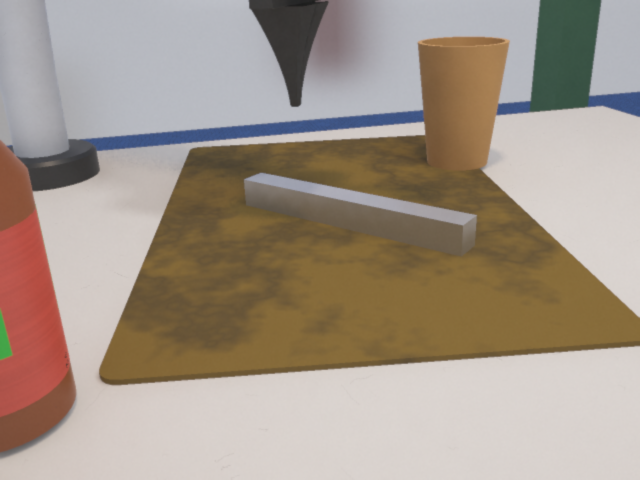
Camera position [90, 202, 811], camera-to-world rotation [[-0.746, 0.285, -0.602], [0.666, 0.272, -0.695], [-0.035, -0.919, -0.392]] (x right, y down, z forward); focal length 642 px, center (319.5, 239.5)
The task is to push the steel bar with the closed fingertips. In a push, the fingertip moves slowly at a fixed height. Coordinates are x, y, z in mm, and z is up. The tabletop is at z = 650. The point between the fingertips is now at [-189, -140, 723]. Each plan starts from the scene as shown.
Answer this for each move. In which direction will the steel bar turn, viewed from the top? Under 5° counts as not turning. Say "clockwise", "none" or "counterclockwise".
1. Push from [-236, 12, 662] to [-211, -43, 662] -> none
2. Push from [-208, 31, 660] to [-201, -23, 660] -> none
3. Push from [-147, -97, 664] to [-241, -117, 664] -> clockwise
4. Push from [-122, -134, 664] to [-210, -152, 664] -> clockwise
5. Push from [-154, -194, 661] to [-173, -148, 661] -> none
